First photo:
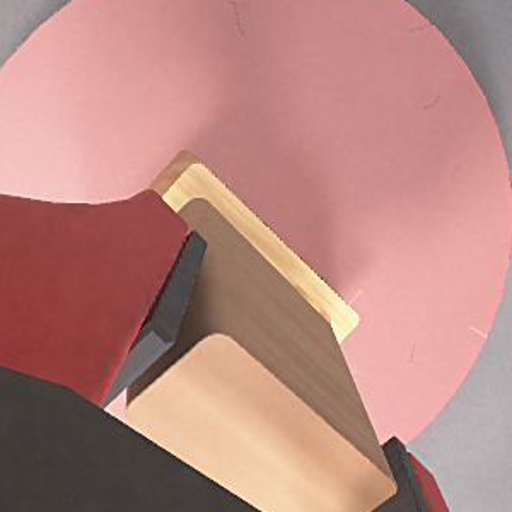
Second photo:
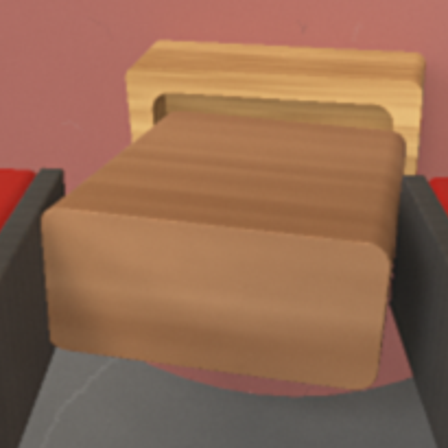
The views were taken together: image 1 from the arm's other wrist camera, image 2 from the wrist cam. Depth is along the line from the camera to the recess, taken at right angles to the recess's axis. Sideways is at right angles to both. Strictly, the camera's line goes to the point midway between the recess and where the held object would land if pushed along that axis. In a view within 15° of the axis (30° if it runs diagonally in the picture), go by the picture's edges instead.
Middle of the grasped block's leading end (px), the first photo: [238, 296]
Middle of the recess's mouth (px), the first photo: [239, 296]
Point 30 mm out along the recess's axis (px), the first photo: [294, 385]
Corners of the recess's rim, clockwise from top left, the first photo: [197, 191], [337, 321], [275, 385], [129, 267]
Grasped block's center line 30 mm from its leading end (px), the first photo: [263, 418]
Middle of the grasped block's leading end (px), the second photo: [280, 174]
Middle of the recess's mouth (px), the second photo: [270, 152]
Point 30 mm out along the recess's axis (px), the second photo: [212, 278]
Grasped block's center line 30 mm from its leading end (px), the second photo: [225, 270]
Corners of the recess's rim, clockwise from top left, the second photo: [150, 91], [394, 105], [387, 212], [159, 194]
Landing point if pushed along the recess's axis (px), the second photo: [288, 156]
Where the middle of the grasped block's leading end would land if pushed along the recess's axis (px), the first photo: [231, 284]

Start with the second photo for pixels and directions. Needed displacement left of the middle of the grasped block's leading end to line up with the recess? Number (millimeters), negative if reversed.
2

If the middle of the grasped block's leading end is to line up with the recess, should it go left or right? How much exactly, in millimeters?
Left, 2 mm

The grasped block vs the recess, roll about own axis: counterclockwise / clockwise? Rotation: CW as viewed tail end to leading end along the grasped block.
Clockwise

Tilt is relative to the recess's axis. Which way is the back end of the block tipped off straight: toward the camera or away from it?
The back end is tipped toward the camera.

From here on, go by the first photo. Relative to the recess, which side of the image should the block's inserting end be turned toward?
Left

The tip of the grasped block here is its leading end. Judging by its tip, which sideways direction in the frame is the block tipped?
Right
